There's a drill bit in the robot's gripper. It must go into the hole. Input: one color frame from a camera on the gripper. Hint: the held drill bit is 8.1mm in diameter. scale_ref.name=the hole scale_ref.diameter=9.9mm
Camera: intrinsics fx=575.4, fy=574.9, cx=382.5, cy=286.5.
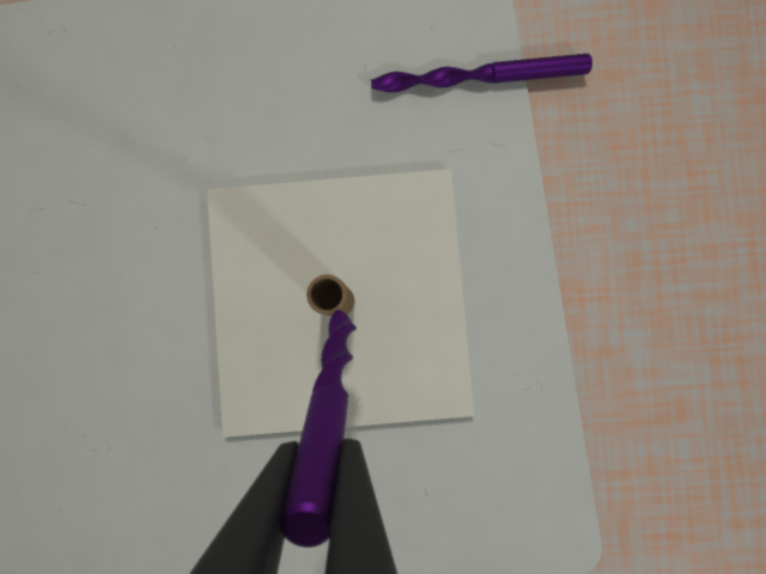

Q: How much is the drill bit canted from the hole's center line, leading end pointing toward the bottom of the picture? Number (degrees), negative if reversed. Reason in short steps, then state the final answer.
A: Leading end at [343, 320]
50 mm back along its center line: [328, 403]
If it were straight, that would be at [326, 317]
The difference has a component of 87.3 px toward the bottom of the picture
At about 4.81 px/mm, that's 87.3 / 4.81 = 18.1 mm
Its back end leans asin(18.1 / 50) = 21° that way, so its leading end points toward the top of the picture
Answer: -21
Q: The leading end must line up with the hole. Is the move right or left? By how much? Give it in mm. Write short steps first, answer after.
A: Leading end at [343, 320], hole at [326, 294]
Gap along the axis ≈ 7.5 mm
Pushed straight in, it lands at [345, 320]
Its miss has a component of 19.2 px right
Scale that way ≈ 3.25 px/mm
Offset = 19.2 / 3.25 = 5.9 mm
Answer: 5.9 mm left
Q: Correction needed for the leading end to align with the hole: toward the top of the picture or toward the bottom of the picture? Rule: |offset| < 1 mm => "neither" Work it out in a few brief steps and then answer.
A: Leading end at [343, 320], hole at [326, 294]
Gap along the axis ≈ 7.5 mm
Pushed straight in, it lands at [345, 320]
Its miss has a component of 26.1 px toward the bottom of the picture
Scale that way ≈ 3.25 px/mm
Offset = 26.1 / 3.25 = 8.0 mm
Answer: Up
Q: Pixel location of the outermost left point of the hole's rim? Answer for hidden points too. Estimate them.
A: [310, 294]
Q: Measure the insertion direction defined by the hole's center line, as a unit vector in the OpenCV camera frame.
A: [0.01, 0.07, 1.00]
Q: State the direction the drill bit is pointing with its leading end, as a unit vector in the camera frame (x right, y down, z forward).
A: [0.00, -0.30, 0.95]
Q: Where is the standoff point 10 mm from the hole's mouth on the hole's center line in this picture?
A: [323, 292]
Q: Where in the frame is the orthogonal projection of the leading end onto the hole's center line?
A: [324, 293]
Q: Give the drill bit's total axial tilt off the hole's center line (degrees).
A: 21
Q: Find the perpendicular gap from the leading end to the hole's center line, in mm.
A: 10.0
